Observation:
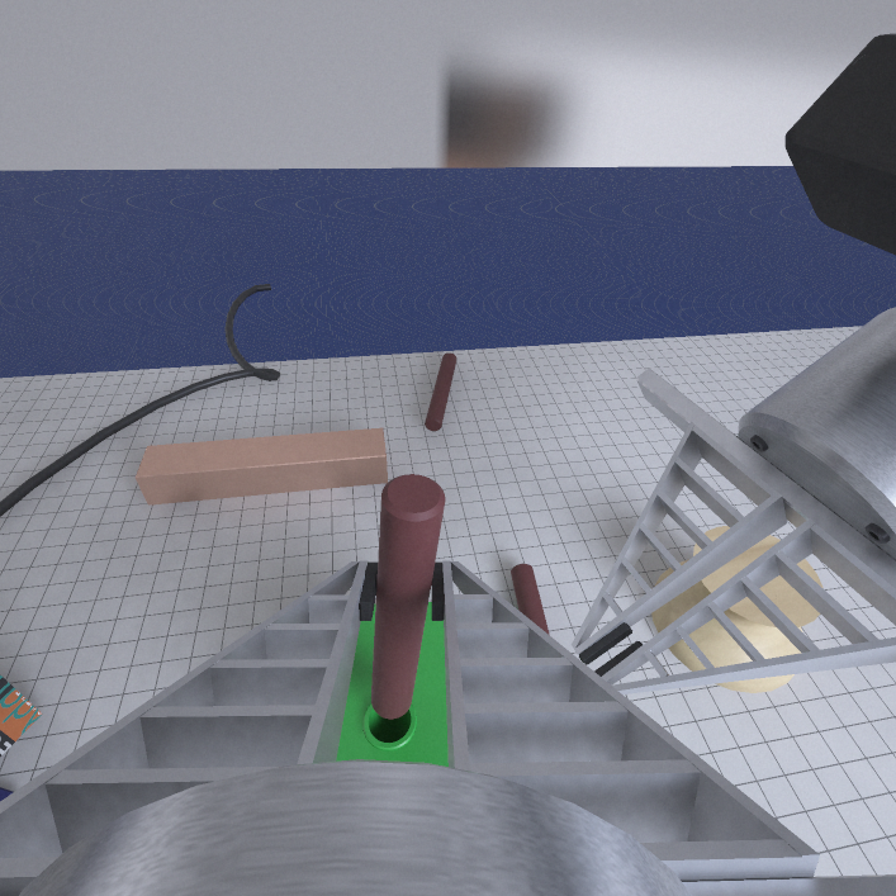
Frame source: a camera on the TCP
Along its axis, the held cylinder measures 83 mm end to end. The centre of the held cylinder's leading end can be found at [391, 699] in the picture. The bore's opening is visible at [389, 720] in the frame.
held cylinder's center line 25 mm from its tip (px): [396, 654]
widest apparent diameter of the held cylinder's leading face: 34 px
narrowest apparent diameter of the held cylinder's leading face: 33 px
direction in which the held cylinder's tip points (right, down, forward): [-0.12, 0.74, 0.66]
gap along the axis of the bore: 5.2 mm
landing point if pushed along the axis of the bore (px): [392, 707]

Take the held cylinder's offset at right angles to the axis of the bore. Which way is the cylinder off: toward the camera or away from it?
Away from the camera, 3.3 mm.

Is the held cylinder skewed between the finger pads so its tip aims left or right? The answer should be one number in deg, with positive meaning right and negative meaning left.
-5

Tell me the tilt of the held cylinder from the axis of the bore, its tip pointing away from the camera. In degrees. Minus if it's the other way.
1

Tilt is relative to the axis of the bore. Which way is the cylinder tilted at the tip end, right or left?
Left

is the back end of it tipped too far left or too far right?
right
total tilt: 5°
